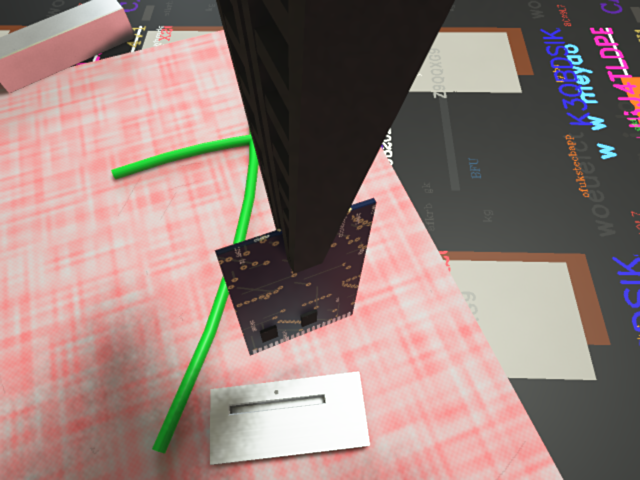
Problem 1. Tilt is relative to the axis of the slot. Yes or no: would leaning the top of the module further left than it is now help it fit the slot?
yes

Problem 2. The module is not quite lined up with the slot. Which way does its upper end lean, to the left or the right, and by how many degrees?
To the right, 2°

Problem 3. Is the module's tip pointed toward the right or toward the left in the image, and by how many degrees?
Toward the left, 2°

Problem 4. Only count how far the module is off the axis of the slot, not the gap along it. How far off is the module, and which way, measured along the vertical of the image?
18.3 mm toward the top

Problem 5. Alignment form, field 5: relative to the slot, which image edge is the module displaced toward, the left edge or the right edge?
Right edge

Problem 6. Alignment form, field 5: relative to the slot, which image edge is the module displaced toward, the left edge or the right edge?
Right edge

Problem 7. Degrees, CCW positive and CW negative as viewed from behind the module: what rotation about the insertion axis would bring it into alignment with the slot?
-17°

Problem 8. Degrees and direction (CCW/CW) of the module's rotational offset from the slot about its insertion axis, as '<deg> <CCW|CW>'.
17 CCW

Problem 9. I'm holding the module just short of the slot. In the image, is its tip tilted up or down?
Down
